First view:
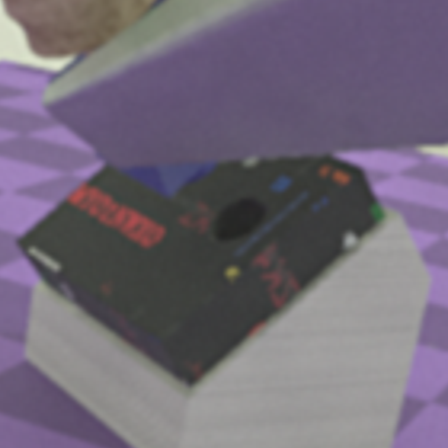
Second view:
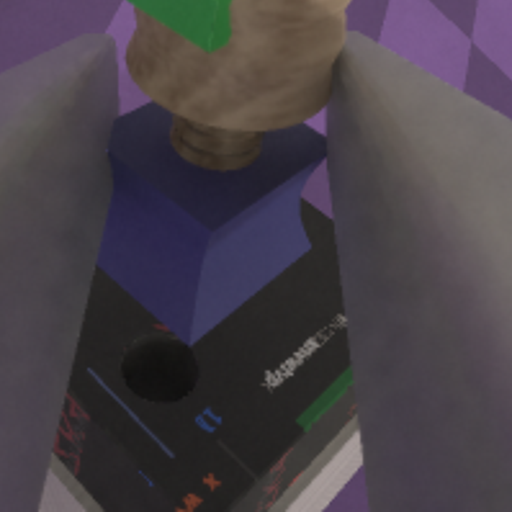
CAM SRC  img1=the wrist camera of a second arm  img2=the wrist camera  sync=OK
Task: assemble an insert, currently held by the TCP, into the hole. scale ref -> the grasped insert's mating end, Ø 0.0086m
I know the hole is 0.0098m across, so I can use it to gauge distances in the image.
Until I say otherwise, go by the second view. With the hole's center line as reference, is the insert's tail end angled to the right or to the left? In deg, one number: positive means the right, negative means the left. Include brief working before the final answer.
Leading end at (187, 285)
30 mm back along its center line: (227, 82)
If it were straight, that would be at (240, 84)
The difference has a component of 13.1 px to the left
At about 8.99 px/mm, that's 13.1 / 8.99 = 1.5 mm
Its tail end leans asin(1.5 / 30) = 3° that way, so its leading end points to the right
So: -3

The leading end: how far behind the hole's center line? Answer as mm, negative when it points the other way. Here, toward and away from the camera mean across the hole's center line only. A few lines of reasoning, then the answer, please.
The second view: leading end at (187, 285), hole at (160, 366)
The first view: leading end at (195, 164), hole at (237, 219)
Let g be the gap along the axis, d the offset away from the second view's camera, and s the offset to the right in the second view
s ≈ 0.7 mm
In the second view it looks 9.3 mm out along the axis: 0.65 g + 0.76 d = 9.3
In the first view it looks -1.5 mm across the axis (right is positive): -0.79 d + 0.61 s = -1.5
Solving: g = 11.5 mm, d = 2.4 mm
So: 2.4
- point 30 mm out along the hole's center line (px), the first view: (154, 72)
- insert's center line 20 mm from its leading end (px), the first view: (136, 68)
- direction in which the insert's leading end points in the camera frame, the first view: [0.51, 0.60, 0.62]
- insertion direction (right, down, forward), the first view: [0.49, 0.64, 0.59]
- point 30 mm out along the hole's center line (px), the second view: (209, 178)
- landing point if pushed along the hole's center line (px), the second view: (169, 352)
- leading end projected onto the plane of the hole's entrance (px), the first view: (225, 217)

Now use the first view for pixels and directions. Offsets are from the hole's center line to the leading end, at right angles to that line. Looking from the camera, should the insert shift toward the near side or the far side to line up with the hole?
Near side

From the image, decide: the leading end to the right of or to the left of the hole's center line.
left

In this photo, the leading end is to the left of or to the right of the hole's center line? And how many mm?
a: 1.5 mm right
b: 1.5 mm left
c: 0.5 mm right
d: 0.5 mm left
b
